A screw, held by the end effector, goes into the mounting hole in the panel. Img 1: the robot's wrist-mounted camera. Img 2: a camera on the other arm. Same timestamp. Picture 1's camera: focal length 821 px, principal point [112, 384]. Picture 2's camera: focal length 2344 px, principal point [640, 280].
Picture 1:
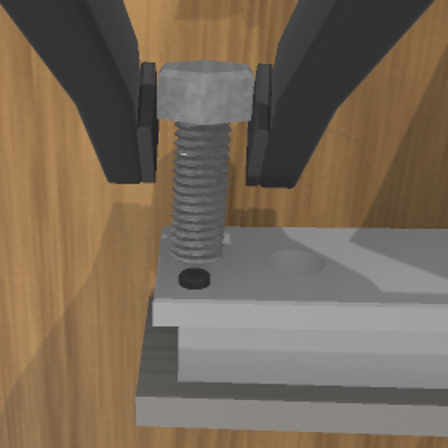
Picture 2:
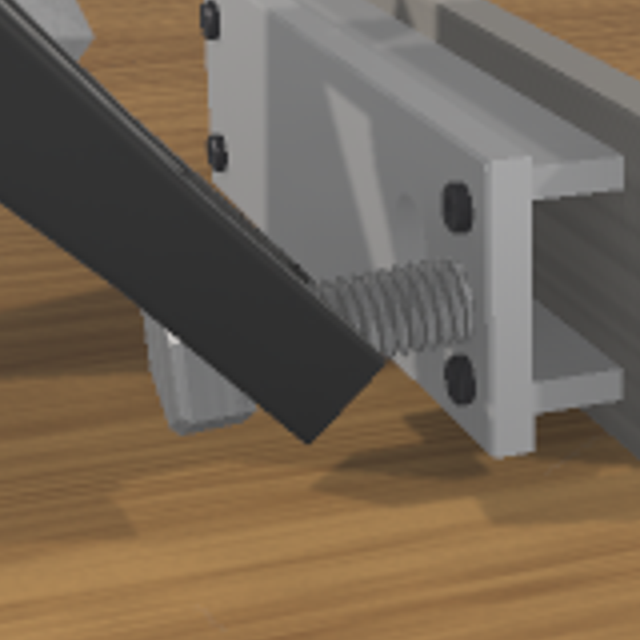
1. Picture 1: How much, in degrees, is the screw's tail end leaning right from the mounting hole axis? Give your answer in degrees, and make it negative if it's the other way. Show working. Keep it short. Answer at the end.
Tip at [196, 255]
20 mm back along its center line: [203, 116]
If it were straight, that would be at [200, 118]
The difference has a component of 2.4 px right
At about 7.4 px/mm, that's 2.4 / 7.4 = 0.3 mm
Its tail end leans asin(0.3 / 20) = 1° that way, so its tip points left
So: 1
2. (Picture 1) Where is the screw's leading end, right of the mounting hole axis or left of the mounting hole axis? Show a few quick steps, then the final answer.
Tip at [196, 255], mounting hole at [294, 262]
Gap along the axis ≈ 0.4 mm
Pushed straight in, it lands at [196, 258]
Its miss has a component of 98.0 px left
Scale that way ≈ 6.89 px/mm
Offset = 98.0 / 6.89 = 14.2 mm
So: Left
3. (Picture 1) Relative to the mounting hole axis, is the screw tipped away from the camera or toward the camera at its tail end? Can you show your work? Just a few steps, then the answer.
If it were straight, the screw would be seen about 66° from end-on
It's seen about 70° from end-on
Its tail end leans 70 - 66 = 4° away from the camera, so its tip points toward the camera
So: Away
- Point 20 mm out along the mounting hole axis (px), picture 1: [308, 123]
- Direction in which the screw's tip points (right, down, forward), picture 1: [0.00, 0.88, 0.48]
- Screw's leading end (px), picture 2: [460, 298]
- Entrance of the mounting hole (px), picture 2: [409, 241]
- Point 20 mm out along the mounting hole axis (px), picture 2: [195, 268]
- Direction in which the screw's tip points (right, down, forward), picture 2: [0.91, -0.19, 0.36]
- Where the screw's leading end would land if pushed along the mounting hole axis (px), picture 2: [464, 298]
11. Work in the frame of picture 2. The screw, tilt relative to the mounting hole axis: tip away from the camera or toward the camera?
Toward
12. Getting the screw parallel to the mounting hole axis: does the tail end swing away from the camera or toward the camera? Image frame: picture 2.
Toward
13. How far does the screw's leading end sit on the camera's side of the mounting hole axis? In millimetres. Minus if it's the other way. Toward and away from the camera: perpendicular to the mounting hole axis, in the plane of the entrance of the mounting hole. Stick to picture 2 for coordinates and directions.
13.0
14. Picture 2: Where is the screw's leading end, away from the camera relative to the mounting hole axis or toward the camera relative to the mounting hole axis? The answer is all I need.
Toward
